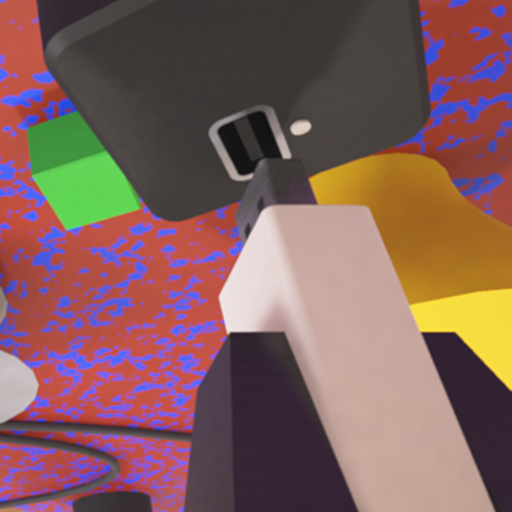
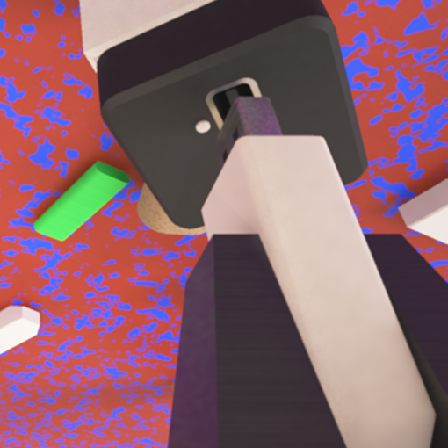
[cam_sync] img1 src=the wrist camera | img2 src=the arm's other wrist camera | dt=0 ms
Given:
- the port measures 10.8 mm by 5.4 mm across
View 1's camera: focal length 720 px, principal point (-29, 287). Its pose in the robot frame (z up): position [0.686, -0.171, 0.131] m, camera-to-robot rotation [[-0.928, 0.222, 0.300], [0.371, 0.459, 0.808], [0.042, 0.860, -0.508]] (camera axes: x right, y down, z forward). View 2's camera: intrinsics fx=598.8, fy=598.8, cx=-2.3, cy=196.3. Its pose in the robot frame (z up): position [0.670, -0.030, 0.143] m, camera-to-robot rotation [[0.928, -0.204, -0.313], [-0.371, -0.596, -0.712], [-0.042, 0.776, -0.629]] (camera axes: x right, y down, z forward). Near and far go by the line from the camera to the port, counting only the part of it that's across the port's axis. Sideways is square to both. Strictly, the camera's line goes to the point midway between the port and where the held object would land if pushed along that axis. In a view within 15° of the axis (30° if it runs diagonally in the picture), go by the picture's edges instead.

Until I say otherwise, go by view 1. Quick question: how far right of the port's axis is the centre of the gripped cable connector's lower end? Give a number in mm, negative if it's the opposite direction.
0

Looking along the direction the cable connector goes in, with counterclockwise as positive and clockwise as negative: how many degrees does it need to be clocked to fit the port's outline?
33°

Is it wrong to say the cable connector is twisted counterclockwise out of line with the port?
Yes

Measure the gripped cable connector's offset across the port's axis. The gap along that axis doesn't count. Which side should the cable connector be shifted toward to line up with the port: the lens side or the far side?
the lens side

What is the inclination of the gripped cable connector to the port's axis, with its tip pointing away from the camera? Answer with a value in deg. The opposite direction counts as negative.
5

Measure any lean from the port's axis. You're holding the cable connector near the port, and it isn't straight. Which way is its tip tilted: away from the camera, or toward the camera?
away
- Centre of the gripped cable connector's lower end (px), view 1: (266, 188)
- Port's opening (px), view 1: (250, 145)
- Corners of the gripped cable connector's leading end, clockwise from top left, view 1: (260, 156), (304, 156), (272, 217), (232, 217)
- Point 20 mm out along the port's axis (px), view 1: (297, 294)
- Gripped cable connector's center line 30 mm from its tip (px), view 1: (342, 431)
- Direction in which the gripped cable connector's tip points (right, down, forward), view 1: [0.00, -0.82, 0.57]
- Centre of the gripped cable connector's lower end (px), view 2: (240, 121)
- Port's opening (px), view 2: (239, 112)
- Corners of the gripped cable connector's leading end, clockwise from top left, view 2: (235, 95), (271, 95), (245, 144), (212, 144)
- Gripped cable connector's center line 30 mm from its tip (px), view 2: (302, 321)
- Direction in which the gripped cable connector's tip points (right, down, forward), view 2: [0.00, -0.82, 0.57]
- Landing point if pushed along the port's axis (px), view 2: (233, 99)
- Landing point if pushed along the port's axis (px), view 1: (256, 158)
